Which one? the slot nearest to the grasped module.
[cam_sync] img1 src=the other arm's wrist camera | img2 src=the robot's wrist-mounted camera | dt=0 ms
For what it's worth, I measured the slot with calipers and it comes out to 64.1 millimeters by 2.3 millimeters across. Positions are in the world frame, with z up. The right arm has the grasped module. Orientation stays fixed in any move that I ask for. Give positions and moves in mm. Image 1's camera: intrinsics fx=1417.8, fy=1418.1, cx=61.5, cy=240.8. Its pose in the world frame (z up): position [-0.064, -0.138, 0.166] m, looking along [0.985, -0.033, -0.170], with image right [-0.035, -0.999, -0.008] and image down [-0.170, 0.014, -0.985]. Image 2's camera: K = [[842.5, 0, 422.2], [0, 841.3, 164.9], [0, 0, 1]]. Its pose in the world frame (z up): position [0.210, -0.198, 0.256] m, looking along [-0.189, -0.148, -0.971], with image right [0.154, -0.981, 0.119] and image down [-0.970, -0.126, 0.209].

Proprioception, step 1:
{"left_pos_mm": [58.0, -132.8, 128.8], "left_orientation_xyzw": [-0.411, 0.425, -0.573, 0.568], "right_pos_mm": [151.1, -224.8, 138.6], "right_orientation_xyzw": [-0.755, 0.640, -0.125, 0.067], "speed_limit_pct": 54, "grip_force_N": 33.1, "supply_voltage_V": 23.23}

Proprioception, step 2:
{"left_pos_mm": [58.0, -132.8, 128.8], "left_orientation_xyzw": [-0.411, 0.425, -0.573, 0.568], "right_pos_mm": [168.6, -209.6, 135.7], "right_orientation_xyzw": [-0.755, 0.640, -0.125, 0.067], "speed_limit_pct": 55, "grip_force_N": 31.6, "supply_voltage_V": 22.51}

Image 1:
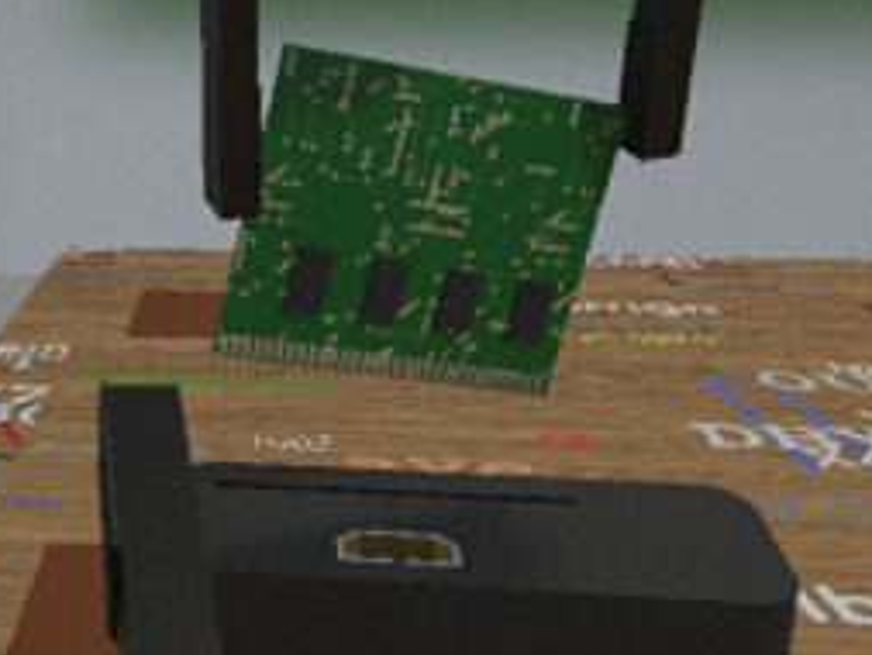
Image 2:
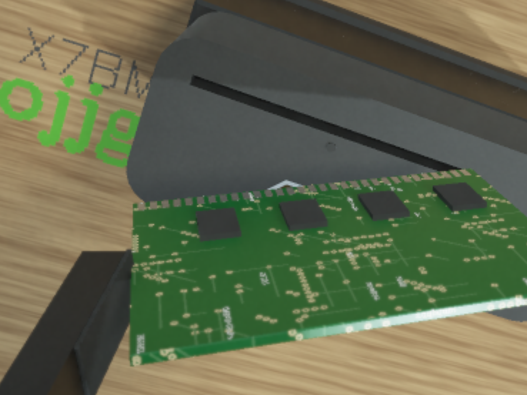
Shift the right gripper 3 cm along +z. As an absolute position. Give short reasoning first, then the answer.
Now at [168.6, -209.6, 135.7]
Move by [0.0, 0.0, 30.0]
x: 168.6 + 0.0 = 168.6
y: -209.6 + 0.0 = -209.6
z: 135.7 + 30.0 = 165.7
Answer: [168.6, -209.6, 165.7]
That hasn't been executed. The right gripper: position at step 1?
[151.1, -224.8, 138.6]
